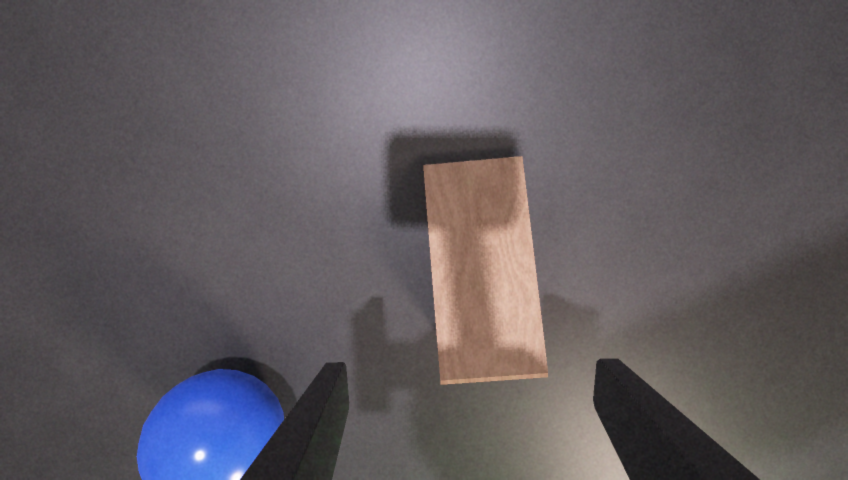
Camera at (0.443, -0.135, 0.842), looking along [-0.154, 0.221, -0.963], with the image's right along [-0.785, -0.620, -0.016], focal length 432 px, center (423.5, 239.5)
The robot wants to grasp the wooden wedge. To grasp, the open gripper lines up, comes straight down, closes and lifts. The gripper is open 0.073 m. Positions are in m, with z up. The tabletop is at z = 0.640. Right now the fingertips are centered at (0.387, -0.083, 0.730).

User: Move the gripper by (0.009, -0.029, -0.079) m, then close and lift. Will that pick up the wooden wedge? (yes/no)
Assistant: yes

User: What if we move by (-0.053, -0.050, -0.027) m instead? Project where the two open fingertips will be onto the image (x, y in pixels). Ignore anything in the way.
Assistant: (567, 326) and (778, 323)

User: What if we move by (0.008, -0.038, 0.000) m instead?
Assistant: (402, 275) and (670, 270)
